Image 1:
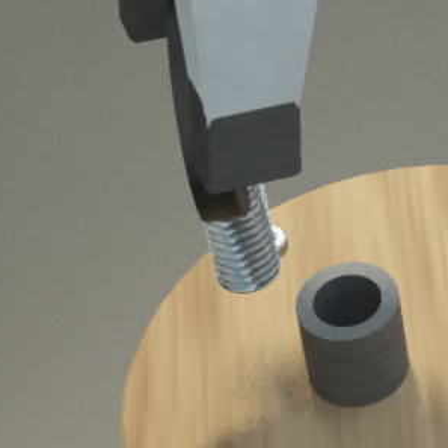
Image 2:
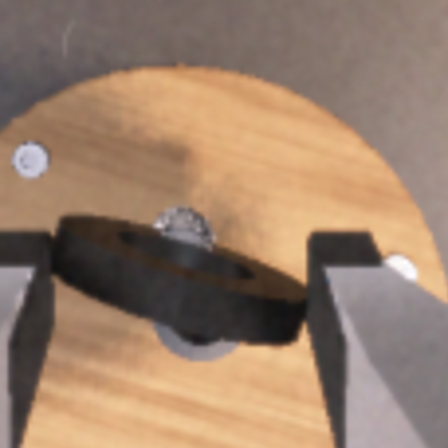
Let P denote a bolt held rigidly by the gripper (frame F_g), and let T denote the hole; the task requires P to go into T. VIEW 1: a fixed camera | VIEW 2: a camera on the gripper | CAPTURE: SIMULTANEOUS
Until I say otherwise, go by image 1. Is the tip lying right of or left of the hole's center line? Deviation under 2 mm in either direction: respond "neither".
left
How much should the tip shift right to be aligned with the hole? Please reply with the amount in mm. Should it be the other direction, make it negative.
14
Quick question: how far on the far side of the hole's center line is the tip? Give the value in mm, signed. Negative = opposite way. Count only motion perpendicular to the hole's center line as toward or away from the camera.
-4
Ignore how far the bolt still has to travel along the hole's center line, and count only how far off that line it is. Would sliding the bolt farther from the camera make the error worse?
No
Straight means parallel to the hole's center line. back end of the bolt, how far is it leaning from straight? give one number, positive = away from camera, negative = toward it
+6°
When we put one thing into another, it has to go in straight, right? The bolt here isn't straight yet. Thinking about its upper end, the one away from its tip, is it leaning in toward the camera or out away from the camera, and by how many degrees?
Out away from the camera, 6 degrees.
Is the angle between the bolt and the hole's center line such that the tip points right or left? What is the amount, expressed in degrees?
1 degree right
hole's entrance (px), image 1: (347, 300)
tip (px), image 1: (249, 272)
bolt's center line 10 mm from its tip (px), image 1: (237, 223)
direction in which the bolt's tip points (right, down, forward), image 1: [0.07, 0.83, 0.56]
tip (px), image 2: (181, 238)
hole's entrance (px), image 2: (200, 312)
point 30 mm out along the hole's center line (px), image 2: (180, 357)
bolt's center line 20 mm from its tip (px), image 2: (180, 260)
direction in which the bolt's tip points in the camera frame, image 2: [0.00, -0.08, 1.00]
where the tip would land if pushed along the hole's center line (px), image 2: (191, 224)
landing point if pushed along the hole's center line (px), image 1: (263, 339)
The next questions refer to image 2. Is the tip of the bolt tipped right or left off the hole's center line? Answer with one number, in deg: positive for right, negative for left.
-6
